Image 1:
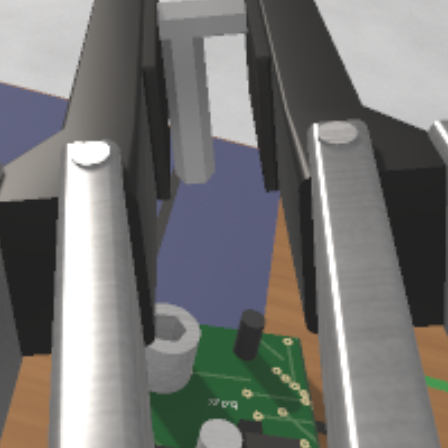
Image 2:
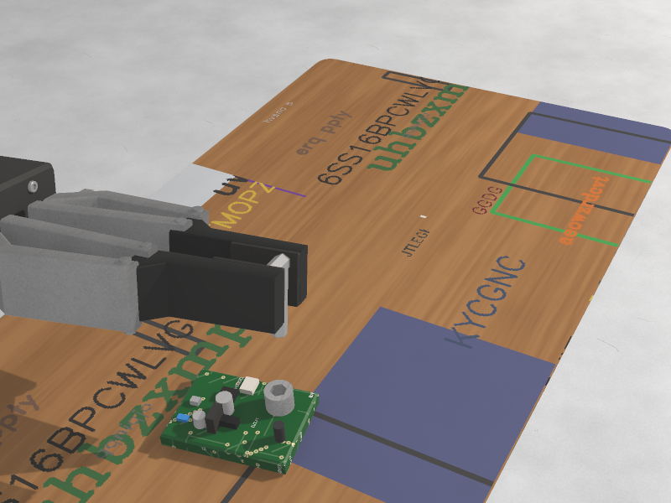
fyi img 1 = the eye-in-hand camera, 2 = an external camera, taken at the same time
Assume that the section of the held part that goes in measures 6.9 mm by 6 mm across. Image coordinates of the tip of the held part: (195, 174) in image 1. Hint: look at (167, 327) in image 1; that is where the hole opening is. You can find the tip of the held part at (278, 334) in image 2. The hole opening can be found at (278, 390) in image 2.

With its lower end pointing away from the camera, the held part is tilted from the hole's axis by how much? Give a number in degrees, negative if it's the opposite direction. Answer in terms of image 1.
3
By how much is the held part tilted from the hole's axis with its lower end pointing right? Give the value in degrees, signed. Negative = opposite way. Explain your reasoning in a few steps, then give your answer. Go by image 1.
Lower end at (195, 174)
30 mm back along its center line: (180, 20)
If it were straight, that would be at (229, 21)
The difference has a component of 47.9 px left
At about 6.18 px/mm, that's 47.9 / 6.18 = 7.8 mm
Its top leans asin(7.8 / 30) = 15° that way, so its lower end points right
Answer: 15
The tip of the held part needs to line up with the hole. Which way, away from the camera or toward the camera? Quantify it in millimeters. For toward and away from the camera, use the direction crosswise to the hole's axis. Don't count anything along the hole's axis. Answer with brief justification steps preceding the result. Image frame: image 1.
Image 1: lower end at (195, 174), hole at (167, 327)
Image 2: lower end at (278, 334), hole at (278, 390)
Let g be the gap along the axis, d the offset away from image 1's camera, and s the offset to the right in image 1
s ≈ -1.0 mm
In image 1 it looks 25.0 mm out along the axis: 0.73 g + 0.68 d = 25.0
In image 2 it looks 21.4 mm out along the axis: 0.7 g - 0.42 d - 0.58 s = 21.4
Solving: g = 31.5 mm, d = 2.9 mm
Answer: 2.9 mm toward
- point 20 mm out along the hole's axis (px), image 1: (187, 239)
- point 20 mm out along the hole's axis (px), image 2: (274, 355)
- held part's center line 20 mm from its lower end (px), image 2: (279, 288)
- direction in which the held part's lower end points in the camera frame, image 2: [-0.03, 0.92, 0.39]
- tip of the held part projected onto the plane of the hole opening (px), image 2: (285, 390)
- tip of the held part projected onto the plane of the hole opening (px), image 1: (164, 315)
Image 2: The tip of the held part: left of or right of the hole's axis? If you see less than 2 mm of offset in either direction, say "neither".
right
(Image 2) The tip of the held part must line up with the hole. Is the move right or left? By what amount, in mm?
2.8 mm left
